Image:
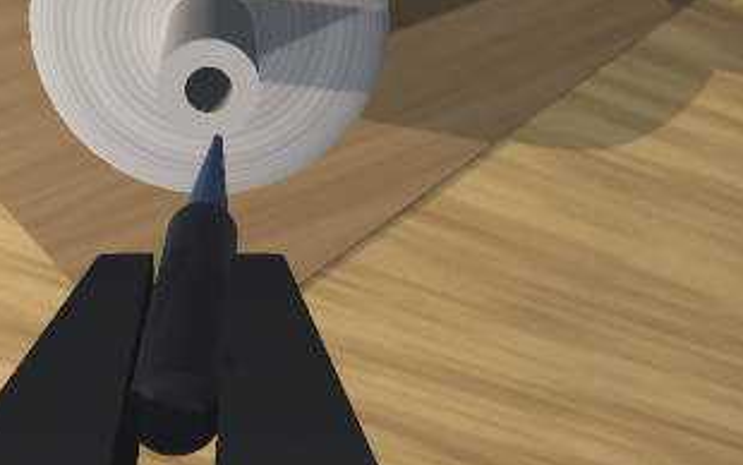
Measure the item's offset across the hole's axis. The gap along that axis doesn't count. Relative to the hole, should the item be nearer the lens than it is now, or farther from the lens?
Nearer
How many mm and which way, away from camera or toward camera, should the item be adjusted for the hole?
5.4 mm toward the camera.
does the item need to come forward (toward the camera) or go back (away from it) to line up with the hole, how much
forward, 5.4 mm
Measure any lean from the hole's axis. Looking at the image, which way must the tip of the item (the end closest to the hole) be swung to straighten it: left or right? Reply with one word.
left
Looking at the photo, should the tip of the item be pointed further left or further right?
It should be pointed further left.
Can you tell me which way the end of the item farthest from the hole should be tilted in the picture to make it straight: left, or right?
Right
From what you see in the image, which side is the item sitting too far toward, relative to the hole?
The right
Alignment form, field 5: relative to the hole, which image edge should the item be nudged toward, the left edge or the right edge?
Left edge
